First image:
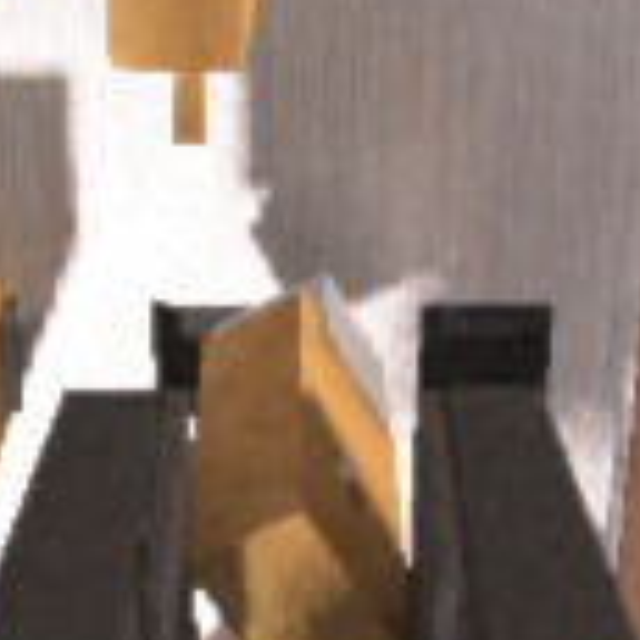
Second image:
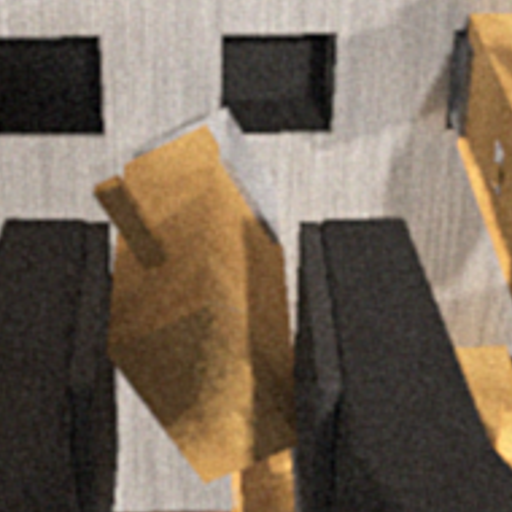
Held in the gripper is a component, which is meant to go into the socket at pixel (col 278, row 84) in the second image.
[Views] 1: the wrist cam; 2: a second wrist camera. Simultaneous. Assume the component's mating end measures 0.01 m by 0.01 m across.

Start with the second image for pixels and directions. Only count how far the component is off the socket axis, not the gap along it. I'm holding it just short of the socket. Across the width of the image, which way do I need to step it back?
To the right.
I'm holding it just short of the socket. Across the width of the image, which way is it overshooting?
To the left.
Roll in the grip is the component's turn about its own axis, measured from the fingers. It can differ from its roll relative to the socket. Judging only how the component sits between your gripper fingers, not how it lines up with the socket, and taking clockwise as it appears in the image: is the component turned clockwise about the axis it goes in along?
No
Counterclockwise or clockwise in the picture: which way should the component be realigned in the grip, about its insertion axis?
clockwise
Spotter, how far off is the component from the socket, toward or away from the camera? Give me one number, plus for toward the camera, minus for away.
-4.7 mm
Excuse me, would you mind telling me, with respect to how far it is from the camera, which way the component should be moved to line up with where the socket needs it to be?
Nearer the camera
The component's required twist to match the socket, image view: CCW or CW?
CW
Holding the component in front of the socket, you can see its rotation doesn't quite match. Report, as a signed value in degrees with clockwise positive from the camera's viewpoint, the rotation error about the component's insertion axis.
-29 degrees
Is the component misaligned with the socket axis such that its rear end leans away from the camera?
no
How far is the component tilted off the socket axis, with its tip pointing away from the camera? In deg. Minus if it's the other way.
3
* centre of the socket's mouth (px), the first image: (217, 362)
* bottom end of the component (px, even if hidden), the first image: (301, 342)
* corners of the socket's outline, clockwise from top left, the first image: (149, 301), (283, 303), (284, 420), (154, 418)
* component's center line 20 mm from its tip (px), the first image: (300, 482)
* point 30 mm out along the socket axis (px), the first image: (187, 557)
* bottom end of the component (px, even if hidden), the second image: (205, 168)
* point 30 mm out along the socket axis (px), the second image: (304, 265)
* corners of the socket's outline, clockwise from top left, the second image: (220, 34), (337, 32), (332, 132), (220, 135)
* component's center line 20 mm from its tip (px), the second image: (205, 284)
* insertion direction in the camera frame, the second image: [-0.02, -0.39, 0.92]
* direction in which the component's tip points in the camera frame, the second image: [0.01, -0.34, 0.94]
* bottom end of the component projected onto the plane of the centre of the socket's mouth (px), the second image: (203, 132)
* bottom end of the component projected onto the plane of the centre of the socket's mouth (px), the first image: (302, 306)
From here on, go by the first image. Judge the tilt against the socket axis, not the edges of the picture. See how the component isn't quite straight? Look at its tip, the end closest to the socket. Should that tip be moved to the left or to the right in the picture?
Right
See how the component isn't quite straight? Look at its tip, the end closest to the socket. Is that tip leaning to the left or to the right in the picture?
Left
